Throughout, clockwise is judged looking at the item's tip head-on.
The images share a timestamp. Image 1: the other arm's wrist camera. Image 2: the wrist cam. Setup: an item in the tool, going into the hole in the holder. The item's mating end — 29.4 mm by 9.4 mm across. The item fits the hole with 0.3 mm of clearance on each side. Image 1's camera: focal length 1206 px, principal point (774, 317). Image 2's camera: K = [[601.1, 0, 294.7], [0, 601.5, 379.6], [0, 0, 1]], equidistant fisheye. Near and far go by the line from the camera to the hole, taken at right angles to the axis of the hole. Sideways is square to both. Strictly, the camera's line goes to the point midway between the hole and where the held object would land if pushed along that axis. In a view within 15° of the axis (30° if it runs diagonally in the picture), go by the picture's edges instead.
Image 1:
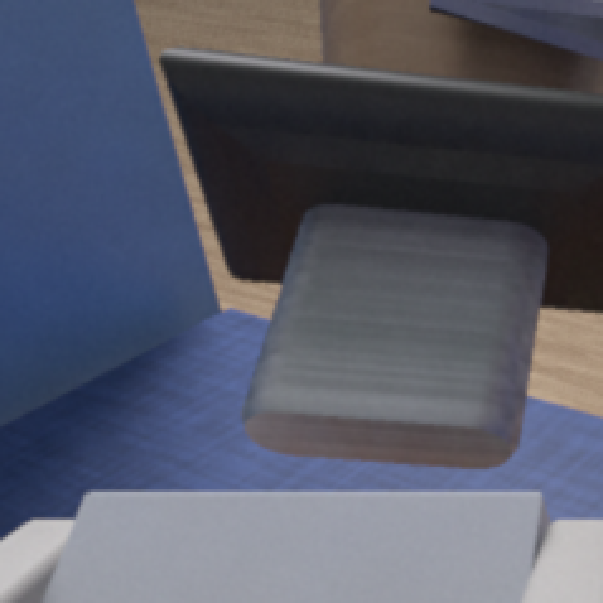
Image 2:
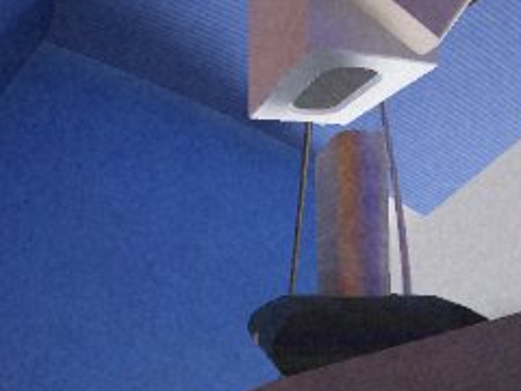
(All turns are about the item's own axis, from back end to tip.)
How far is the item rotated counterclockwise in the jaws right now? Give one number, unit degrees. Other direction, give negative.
8
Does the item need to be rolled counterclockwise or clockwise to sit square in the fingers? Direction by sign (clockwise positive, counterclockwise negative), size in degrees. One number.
8
